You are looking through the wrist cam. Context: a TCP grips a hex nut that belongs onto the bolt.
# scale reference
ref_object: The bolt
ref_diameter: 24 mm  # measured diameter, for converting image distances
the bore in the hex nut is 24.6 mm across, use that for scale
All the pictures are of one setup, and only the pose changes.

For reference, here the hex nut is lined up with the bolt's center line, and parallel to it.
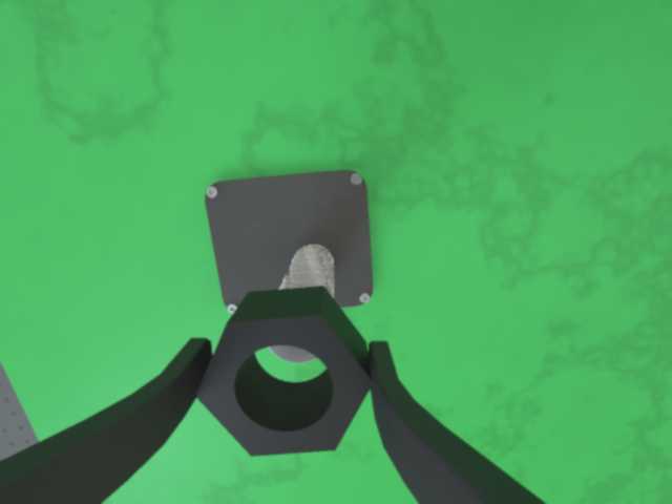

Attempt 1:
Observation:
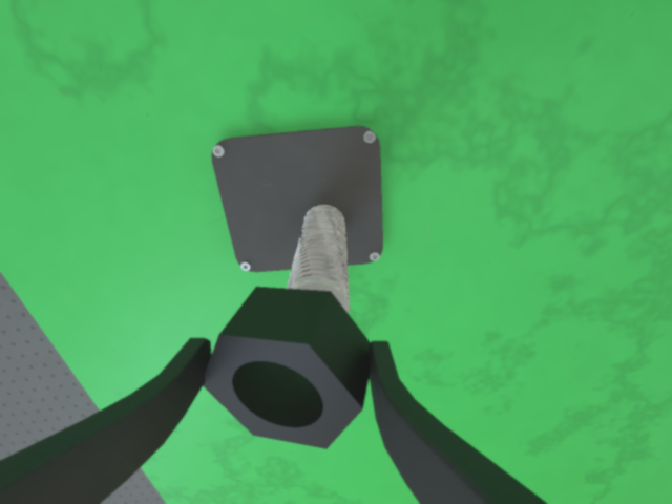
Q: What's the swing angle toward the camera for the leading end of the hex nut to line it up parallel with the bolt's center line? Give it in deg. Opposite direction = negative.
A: -5

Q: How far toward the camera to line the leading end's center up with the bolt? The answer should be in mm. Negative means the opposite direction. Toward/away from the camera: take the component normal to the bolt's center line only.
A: 0

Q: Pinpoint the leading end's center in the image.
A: [302, 339]

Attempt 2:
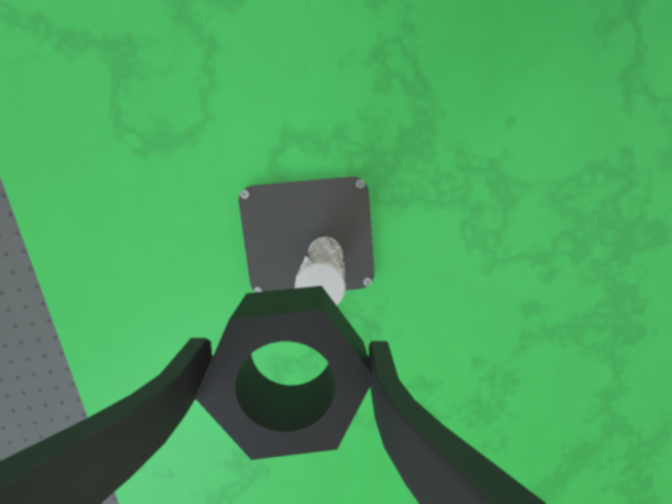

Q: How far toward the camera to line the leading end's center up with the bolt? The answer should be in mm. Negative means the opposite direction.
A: 5

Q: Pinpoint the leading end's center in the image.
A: [291, 348]

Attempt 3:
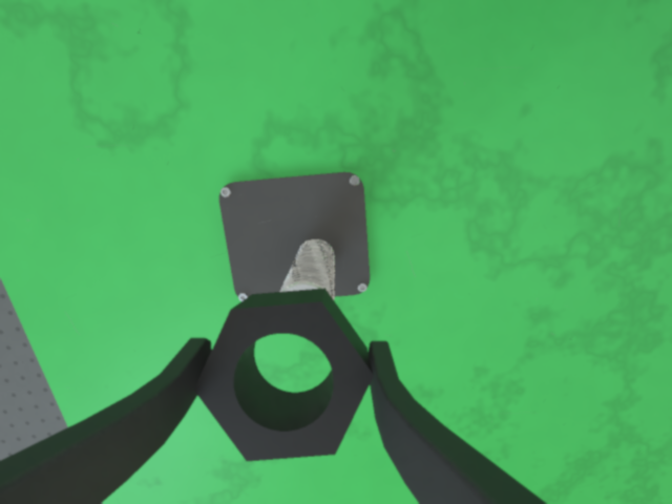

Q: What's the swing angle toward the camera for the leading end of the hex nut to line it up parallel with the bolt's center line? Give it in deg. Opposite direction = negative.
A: 10

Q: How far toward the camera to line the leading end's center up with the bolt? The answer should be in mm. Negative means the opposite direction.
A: 0

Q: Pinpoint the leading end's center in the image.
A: [294, 352]

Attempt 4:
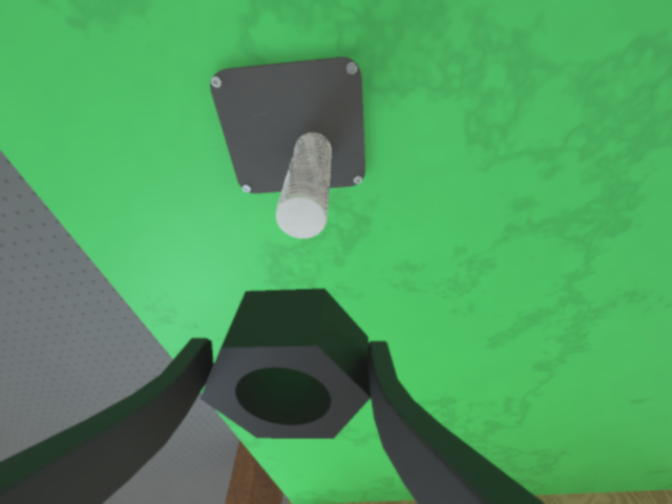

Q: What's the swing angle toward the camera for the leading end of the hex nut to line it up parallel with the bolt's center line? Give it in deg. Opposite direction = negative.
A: 5

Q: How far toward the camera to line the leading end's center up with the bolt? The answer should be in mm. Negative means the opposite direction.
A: 1

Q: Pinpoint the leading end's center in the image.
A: [295, 337]
